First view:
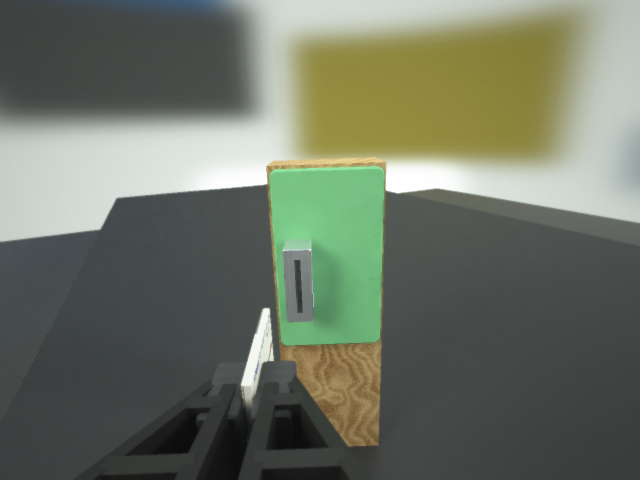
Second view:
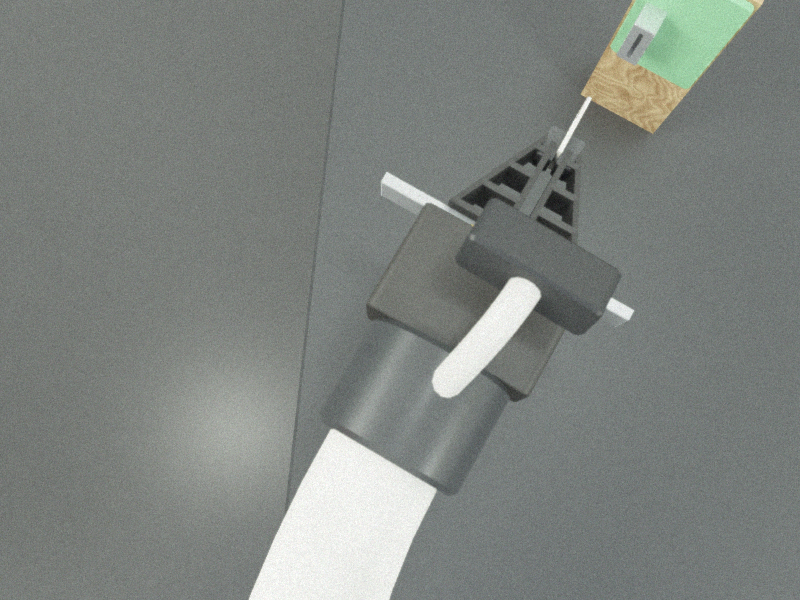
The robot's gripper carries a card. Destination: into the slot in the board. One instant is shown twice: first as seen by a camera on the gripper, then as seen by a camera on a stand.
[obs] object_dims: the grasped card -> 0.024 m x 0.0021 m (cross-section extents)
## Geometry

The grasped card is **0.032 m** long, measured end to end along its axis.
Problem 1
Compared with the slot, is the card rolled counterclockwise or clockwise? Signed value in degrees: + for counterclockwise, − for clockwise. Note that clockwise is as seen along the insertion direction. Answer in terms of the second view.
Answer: 0
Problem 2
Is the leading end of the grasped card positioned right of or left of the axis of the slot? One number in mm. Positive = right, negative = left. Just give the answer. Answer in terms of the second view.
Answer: -6.9
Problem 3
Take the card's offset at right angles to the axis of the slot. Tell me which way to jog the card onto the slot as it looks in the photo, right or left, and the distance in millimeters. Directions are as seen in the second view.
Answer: Right, 6.9 millimeters
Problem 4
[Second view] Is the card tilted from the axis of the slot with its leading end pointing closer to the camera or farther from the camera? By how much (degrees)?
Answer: 1° farther
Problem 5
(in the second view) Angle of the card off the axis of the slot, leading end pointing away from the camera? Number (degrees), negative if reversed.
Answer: 1
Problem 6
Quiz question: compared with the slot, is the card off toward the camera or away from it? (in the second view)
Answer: Toward it
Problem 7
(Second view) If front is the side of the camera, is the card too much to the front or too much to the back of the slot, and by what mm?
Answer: Too much to the front, 2.2 mm.
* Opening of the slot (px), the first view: (298, 287)
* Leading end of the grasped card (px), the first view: (268, 344)
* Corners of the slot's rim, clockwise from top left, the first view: (294, 260), (300, 259), (302, 313), (297, 313)
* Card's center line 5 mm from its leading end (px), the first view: (266, 355)
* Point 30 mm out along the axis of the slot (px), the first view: (294, 326)
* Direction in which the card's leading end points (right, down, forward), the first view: [-0.03, -0.28, 0.96]
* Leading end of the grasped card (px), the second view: (583, 107)
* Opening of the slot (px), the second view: (634, 45)
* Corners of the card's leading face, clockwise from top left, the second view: (587, 96), (591, 98), (579, 118), (576, 116)
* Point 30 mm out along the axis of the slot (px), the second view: (607, 94)
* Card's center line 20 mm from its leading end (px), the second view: (565, 140)
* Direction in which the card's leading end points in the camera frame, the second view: [0.49, -0.85, 0.19]
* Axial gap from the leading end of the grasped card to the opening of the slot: 43.2 mm
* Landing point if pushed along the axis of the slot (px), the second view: (623, 37)
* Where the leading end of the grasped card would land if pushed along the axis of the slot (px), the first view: (281, 283)
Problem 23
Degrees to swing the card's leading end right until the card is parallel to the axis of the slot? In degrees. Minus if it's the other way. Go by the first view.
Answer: 1
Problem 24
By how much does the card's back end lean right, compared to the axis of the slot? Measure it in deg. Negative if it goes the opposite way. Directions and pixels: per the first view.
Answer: 1
